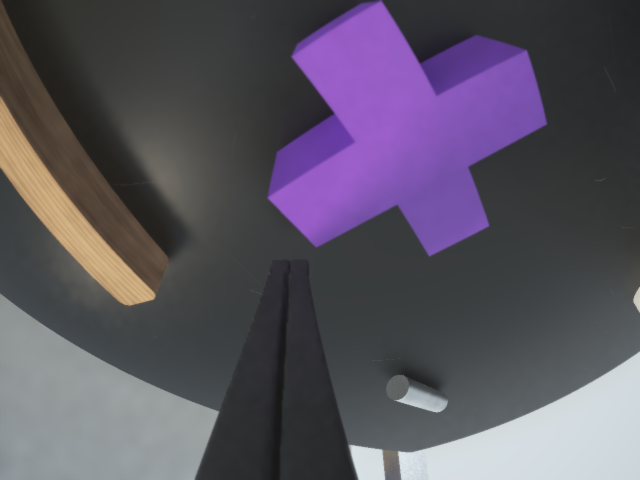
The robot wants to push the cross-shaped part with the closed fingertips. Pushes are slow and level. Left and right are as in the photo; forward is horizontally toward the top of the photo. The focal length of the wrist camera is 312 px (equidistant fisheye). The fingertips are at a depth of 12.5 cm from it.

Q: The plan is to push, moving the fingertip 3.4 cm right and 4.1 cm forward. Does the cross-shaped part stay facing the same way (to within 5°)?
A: Yes.
